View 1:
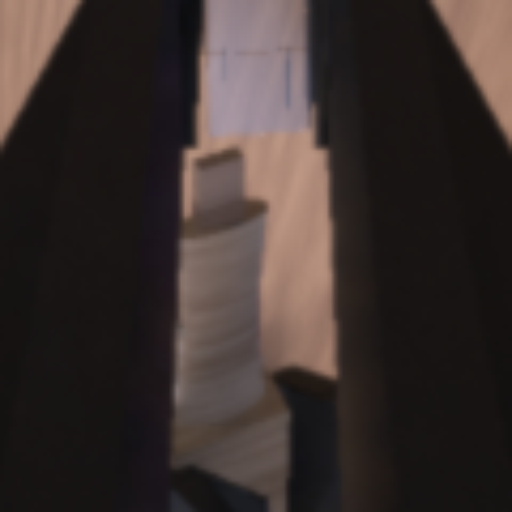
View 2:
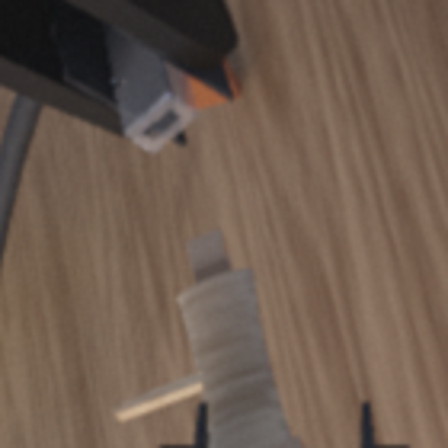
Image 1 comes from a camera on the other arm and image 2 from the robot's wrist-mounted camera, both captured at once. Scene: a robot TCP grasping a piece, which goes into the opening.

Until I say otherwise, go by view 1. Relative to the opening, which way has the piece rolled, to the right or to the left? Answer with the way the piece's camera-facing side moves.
right
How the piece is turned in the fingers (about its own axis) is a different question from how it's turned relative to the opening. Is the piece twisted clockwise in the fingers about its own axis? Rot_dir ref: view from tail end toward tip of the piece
no
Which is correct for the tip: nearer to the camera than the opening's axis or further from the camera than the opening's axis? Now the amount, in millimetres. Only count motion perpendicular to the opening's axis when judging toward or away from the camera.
7 mm further
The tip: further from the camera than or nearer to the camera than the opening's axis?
further
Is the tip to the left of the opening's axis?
yes
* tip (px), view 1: (219, 158)
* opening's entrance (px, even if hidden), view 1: (257, 114)
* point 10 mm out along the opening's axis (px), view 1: (257, 210)
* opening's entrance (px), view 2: (161, 125)
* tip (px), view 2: (205, 238)
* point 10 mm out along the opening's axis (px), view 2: (175, 186)
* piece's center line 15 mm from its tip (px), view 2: (227, 341)
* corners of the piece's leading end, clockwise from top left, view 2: (186, 241), (219, 228), (224, 235), (191, 249)
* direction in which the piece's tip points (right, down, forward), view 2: [-0.20, -0.83, 0.52]
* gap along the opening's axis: 11 mm
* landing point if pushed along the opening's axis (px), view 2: (189, 170)
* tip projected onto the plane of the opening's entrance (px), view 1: (216, 51)
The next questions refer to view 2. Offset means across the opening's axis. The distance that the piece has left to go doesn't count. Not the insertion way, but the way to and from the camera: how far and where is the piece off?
8 mm too far from the camera
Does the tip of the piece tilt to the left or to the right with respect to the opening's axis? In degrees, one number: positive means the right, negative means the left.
0.6
